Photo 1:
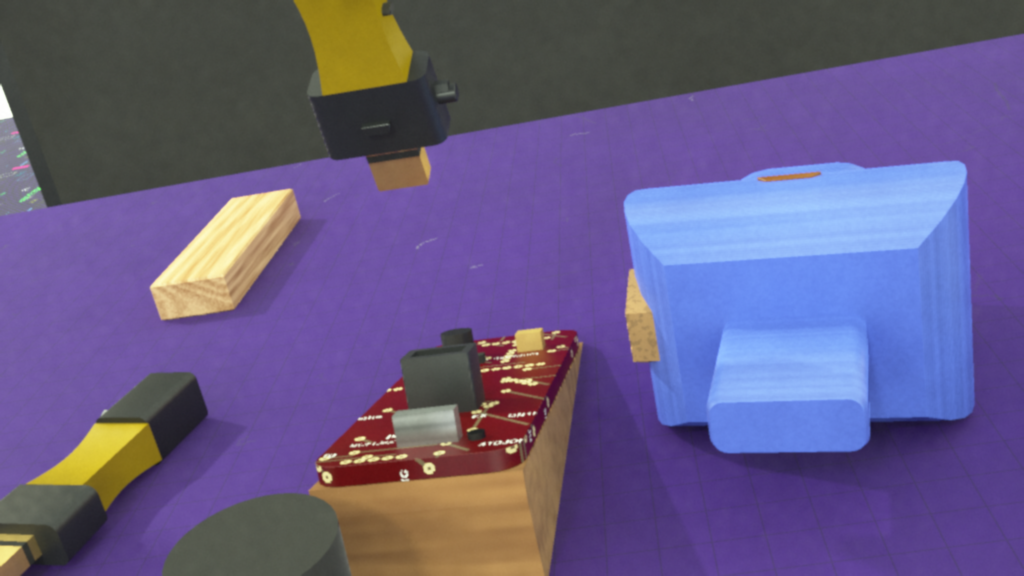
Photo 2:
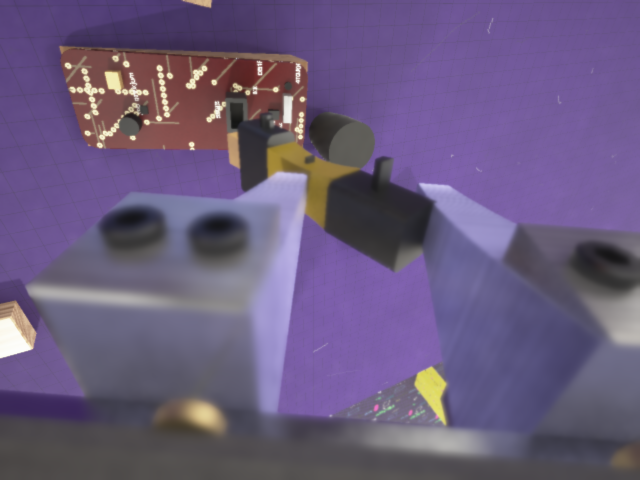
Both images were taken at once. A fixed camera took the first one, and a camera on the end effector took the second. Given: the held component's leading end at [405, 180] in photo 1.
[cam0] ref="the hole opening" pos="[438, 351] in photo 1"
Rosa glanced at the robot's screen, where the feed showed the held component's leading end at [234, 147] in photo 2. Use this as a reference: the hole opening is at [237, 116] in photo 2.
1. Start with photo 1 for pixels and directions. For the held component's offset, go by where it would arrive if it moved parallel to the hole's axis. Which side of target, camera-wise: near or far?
Far.
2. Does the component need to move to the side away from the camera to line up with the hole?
No
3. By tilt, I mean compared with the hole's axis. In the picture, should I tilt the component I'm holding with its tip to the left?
Yes
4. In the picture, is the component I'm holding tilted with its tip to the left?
No
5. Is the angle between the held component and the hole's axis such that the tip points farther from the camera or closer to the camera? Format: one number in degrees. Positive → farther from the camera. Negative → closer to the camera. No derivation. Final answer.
32
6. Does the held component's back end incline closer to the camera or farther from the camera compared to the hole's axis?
closer
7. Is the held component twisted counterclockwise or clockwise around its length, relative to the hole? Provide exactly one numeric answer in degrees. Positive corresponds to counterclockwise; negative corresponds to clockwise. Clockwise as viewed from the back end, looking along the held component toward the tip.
1
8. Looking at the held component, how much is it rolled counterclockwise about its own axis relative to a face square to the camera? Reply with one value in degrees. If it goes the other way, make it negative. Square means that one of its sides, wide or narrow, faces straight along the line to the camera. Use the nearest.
-18
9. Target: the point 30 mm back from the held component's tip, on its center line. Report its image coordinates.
[354, 32]
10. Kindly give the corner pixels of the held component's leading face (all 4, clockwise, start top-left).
[383, 177], [430, 170], [428, 184], [380, 191]
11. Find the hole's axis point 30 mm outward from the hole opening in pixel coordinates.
[410, 186]
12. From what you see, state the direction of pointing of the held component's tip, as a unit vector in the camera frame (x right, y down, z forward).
[0.21, 0.72, 0.66]
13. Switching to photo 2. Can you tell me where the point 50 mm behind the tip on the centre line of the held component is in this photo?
[360, 209]
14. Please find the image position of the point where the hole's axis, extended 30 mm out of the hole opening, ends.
[238, 142]
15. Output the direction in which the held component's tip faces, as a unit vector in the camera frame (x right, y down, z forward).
[-0.71, -0.43, 0.56]
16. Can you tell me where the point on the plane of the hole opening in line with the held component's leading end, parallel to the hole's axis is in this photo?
[233, 118]
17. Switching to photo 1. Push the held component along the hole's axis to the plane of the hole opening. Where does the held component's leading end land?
[434, 350]
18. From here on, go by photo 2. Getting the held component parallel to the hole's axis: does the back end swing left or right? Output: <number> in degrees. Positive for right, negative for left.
-33
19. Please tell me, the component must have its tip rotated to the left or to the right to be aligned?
To the right.
